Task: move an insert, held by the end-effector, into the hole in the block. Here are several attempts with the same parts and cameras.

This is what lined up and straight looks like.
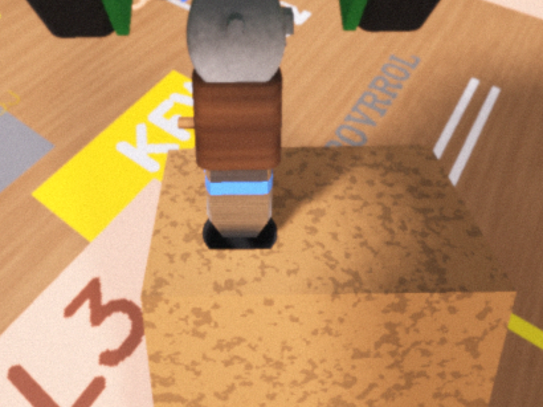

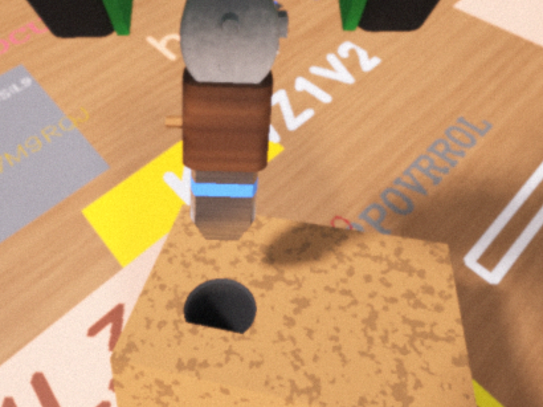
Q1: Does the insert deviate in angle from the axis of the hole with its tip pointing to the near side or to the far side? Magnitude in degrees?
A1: Near side, 1 degree
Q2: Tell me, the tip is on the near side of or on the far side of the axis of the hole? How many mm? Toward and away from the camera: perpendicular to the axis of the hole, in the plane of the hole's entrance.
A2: Far side, 2 mm
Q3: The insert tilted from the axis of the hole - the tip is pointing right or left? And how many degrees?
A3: Left, 3 degrees

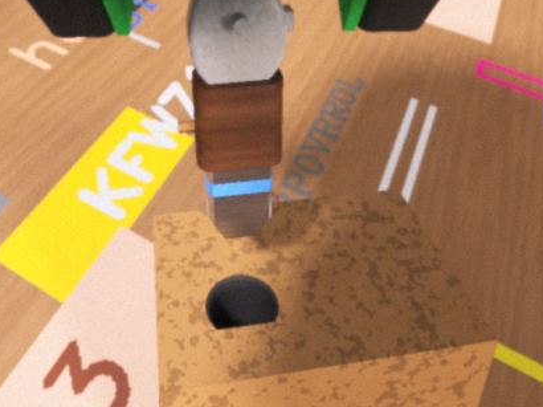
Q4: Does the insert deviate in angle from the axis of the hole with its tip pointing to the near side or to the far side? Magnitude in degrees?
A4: Near side, 1 degree
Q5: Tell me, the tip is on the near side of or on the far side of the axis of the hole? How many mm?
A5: Far side, 3 mm
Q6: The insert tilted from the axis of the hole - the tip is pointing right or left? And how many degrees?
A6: Right, 2 degrees

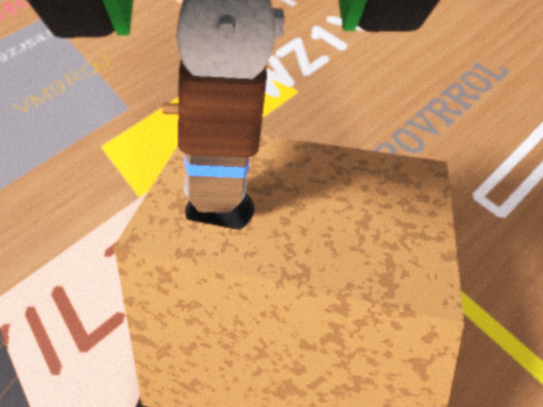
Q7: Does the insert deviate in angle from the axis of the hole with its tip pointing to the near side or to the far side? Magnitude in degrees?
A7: Far side, 6 degrees
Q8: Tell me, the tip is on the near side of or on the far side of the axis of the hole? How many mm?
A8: Near side, 1 mm
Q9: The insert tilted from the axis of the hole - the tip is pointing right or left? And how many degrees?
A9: Left, 6 degrees

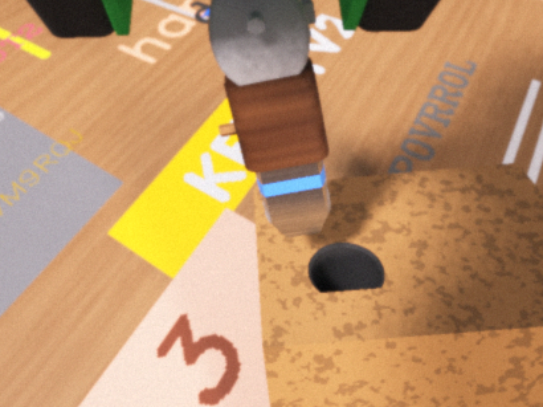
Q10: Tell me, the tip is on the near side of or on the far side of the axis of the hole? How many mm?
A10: Far side, 1 mm
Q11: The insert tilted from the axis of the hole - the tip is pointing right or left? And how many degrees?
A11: Right, 6 degrees

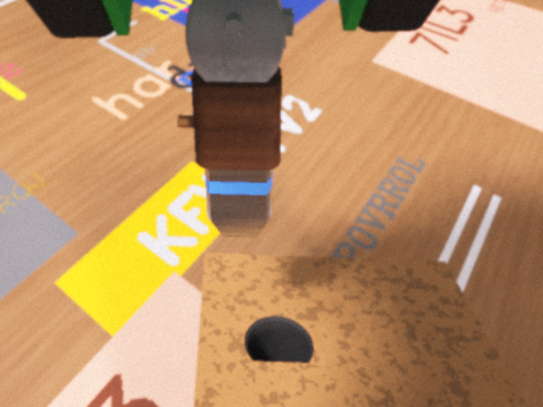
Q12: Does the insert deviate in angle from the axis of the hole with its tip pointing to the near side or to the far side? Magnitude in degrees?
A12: Far side, 7 degrees
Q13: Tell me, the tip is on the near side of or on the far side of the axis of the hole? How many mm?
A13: Near side, 2 mm
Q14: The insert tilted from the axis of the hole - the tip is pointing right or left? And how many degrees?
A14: Right, 3 degrees
